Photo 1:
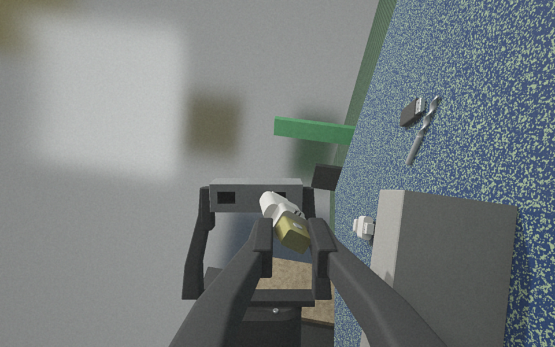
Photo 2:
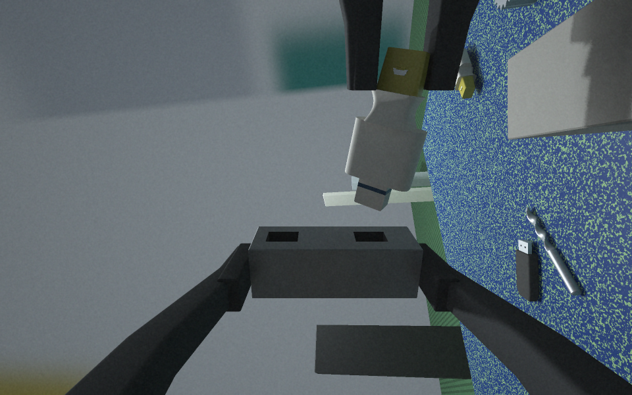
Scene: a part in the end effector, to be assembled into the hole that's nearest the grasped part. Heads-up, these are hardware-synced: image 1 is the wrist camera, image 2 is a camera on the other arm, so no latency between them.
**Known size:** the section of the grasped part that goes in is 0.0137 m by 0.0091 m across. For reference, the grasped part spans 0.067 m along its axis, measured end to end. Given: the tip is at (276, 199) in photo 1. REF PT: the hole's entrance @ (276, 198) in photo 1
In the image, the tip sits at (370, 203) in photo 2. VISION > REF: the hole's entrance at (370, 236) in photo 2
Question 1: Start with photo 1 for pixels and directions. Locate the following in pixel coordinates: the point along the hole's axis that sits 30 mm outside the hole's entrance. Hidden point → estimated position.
(277, 209)
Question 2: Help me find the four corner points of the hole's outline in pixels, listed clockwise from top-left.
(267, 191), (286, 192), (285, 204), (267, 204)
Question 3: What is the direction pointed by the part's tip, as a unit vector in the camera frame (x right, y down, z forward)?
[-0.16, -0.24, 0.96]
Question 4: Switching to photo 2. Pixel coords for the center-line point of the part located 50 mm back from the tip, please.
(398, 95)
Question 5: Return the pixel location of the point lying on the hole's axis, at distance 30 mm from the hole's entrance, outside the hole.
(374, 177)
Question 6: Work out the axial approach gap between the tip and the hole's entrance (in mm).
15.9 mm
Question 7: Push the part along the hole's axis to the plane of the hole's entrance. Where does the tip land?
(368, 233)
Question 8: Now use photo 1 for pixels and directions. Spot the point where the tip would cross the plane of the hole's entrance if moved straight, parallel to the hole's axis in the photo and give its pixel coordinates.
(276, 194)
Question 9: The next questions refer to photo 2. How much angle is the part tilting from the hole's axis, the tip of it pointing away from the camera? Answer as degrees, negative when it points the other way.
+2
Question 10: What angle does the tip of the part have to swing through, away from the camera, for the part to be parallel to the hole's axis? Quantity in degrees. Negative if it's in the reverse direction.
-2
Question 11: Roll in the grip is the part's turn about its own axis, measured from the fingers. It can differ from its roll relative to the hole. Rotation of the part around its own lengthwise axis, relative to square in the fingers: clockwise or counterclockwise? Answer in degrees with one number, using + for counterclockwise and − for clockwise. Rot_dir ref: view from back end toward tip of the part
-31
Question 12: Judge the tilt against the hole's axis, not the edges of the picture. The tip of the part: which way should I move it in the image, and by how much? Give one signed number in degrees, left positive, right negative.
-10°
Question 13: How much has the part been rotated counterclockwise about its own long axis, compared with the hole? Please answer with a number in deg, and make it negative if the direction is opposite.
-31
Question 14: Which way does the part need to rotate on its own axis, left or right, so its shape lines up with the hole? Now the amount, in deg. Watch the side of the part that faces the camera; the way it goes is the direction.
Right, 31°
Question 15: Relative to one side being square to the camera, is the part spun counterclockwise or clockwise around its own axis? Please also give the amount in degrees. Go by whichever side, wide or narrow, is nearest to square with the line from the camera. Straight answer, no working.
Clockwise, 16°
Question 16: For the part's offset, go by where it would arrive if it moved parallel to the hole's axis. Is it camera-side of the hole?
No.
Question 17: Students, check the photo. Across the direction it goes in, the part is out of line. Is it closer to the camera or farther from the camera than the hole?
Farther
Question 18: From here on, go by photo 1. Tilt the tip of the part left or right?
Right
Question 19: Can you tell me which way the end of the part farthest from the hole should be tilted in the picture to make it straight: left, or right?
Left
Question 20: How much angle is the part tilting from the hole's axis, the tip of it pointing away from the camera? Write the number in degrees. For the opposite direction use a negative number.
-4
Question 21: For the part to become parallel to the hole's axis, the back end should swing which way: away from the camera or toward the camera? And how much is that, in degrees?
Toward, 4°
